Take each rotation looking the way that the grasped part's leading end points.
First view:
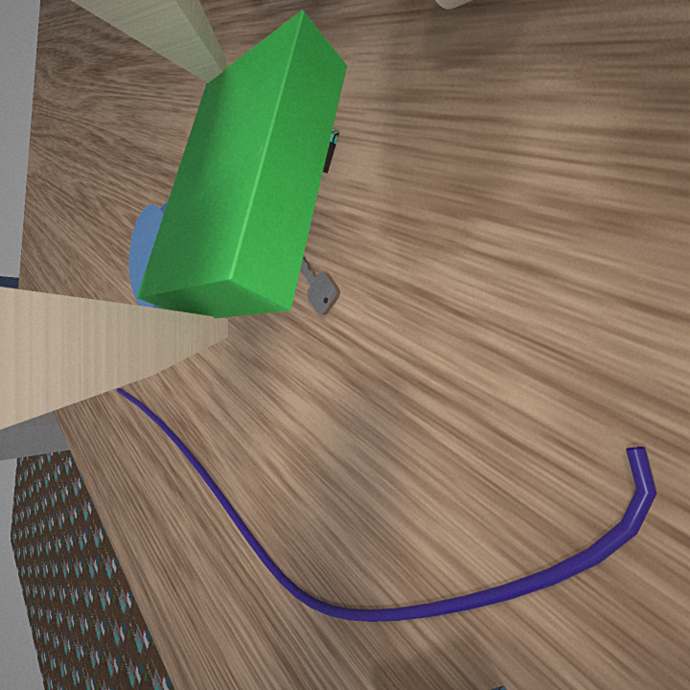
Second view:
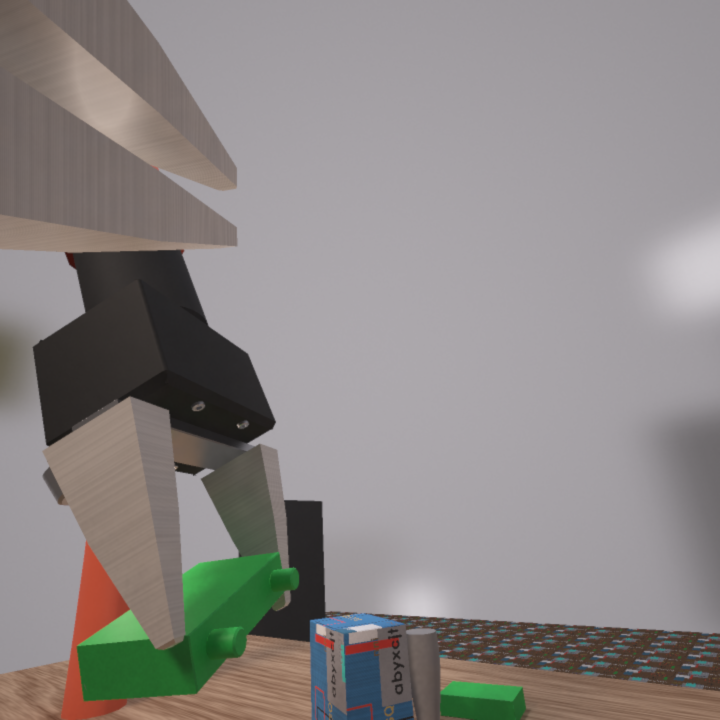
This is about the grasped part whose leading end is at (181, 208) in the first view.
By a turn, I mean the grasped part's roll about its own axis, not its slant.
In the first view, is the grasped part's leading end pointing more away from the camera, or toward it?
away

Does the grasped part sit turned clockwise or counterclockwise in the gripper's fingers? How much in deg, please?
18 deg clockwise

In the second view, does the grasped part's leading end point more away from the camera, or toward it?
toward
